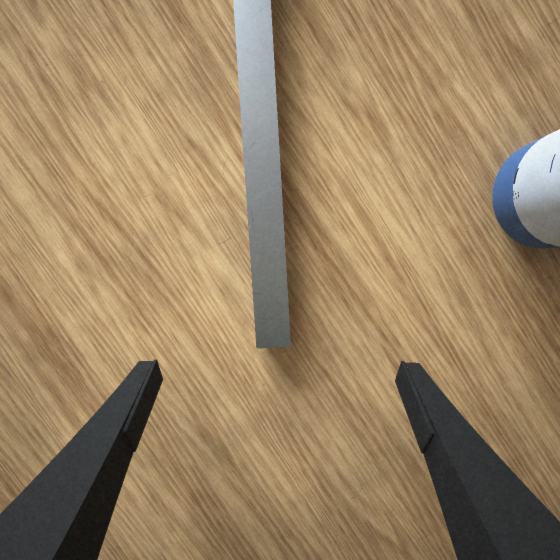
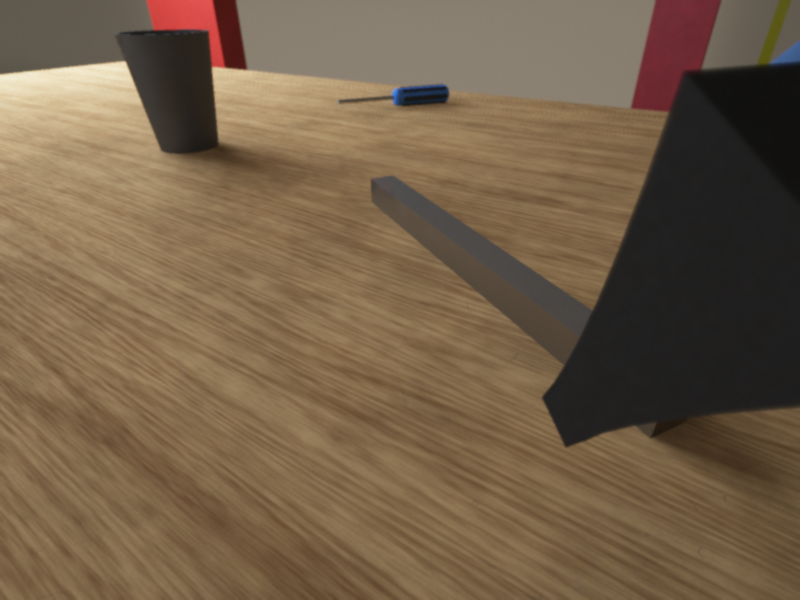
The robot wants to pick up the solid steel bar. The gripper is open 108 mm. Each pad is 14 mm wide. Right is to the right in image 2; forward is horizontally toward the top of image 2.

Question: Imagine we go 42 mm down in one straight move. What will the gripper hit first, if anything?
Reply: The table
